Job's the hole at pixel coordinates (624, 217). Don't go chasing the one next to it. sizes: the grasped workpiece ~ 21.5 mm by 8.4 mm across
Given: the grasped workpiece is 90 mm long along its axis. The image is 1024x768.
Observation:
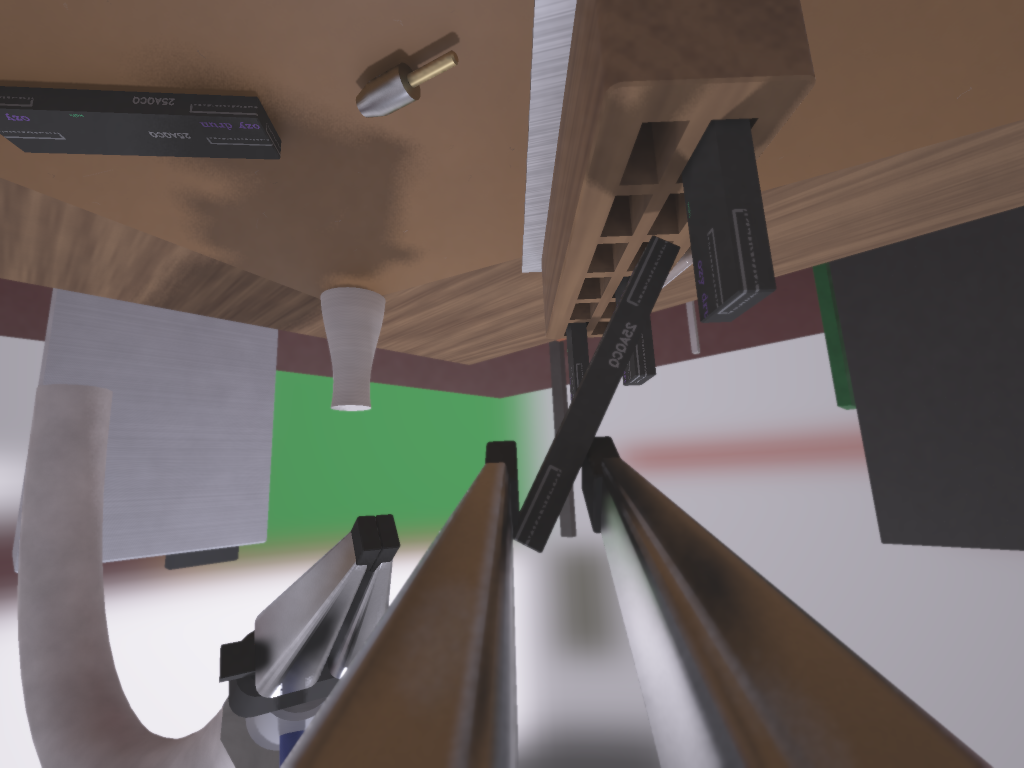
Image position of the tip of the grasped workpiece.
[655, 258]

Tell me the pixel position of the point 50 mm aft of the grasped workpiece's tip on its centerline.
[586, 406]

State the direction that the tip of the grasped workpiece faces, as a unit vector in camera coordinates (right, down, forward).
[0.44, -0.88, 0.19]

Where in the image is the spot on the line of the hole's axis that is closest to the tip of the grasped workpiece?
[629, 269]

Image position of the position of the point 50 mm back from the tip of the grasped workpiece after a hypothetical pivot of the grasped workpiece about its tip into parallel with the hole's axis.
[674, 425]

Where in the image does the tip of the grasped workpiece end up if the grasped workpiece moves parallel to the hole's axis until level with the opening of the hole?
[649, 203]

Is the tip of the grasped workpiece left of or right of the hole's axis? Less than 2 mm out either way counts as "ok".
right

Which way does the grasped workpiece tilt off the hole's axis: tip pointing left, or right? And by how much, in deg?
right, 27°

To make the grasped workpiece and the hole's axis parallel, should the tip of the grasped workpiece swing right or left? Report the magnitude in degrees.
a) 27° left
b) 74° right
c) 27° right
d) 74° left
a

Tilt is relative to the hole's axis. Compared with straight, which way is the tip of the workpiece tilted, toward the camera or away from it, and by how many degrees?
Away from the camera, 11°

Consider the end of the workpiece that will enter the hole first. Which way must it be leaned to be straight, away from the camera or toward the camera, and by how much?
Toward the camera, 11°

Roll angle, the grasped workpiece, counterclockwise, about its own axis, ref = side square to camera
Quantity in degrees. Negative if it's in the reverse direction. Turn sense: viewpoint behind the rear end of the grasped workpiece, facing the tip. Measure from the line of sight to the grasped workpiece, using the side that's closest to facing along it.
-4

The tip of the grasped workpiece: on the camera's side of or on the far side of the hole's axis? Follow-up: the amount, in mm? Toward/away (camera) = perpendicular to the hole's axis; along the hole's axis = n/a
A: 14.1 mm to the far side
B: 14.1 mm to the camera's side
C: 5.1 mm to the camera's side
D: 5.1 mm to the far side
C

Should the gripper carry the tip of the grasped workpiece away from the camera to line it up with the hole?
yes
